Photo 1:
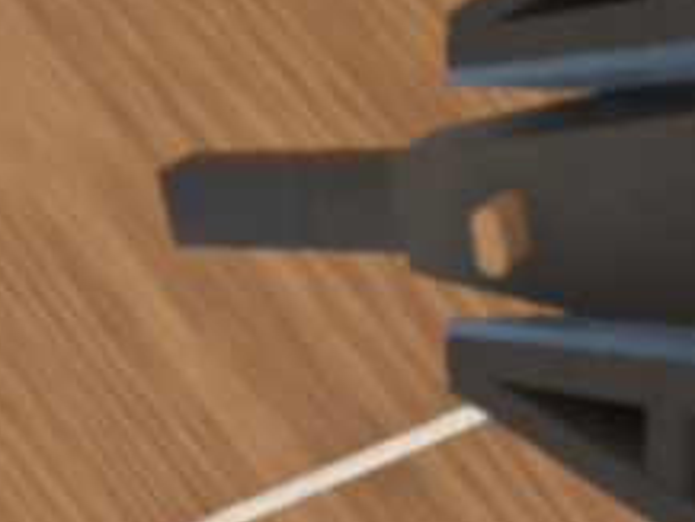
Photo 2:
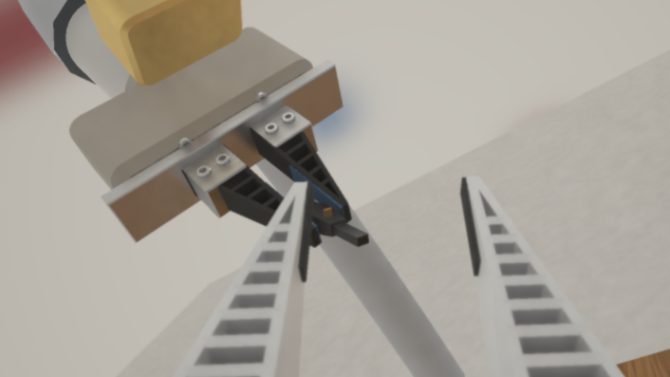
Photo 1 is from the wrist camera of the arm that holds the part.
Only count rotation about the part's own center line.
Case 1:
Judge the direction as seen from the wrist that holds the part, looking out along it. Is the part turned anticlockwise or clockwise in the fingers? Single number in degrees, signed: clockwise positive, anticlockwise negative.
-20

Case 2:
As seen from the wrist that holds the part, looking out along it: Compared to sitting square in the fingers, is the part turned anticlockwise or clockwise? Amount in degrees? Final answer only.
20° anticlockwise

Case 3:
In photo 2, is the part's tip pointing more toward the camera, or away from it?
Toward

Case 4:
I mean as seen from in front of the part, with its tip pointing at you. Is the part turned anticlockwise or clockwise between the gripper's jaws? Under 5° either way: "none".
Clockwise
